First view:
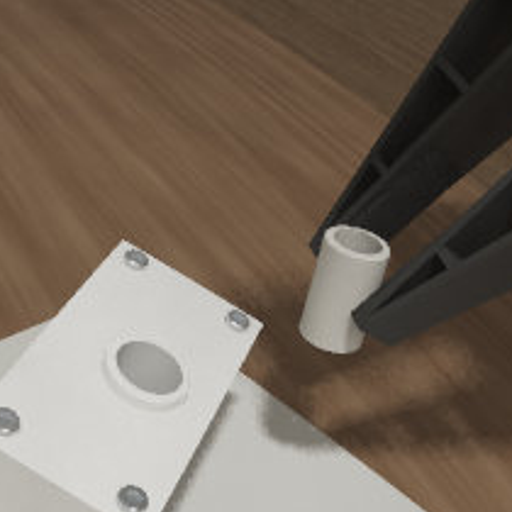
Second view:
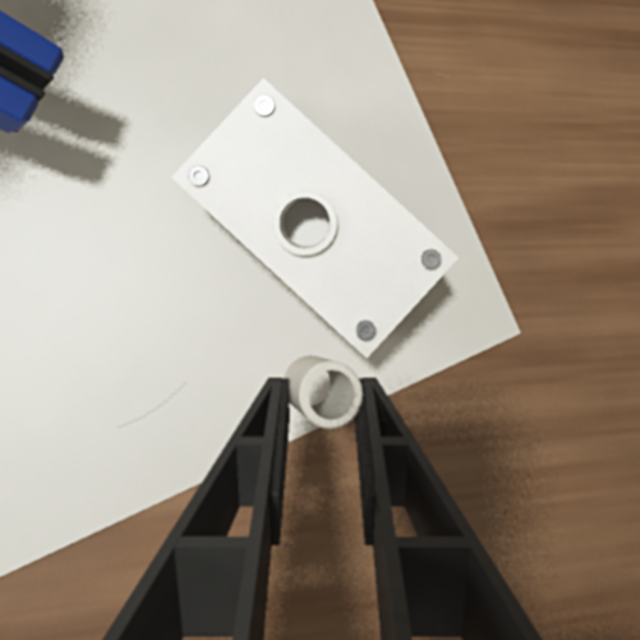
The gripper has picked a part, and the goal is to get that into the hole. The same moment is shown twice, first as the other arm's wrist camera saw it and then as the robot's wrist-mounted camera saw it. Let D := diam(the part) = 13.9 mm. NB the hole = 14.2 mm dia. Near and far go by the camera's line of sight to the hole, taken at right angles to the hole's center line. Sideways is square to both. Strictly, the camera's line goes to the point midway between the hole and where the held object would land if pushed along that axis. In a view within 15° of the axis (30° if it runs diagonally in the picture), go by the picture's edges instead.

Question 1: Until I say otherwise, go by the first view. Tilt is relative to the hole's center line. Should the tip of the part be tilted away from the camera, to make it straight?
Yes
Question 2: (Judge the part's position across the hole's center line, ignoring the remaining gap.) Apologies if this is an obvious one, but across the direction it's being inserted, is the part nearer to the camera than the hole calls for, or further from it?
further
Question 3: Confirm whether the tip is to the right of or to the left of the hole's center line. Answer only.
Right
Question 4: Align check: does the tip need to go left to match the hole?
Yes
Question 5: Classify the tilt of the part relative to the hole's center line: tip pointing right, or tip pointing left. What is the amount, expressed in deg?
16° right
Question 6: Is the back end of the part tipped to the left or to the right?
left
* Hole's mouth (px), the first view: [149, 367]
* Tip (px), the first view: [330, 334]
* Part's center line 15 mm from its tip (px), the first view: [348, 274]
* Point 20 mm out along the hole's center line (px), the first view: [190, 295]
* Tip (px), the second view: [310, 383]
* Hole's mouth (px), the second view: [304, 222]
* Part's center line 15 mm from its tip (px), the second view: [323, 390]
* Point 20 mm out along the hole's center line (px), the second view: [302, 223]
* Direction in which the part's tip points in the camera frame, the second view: [-0.22, 0.19, 0.96]
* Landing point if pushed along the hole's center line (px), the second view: [310, 372]
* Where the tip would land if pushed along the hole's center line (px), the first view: [307, 365]
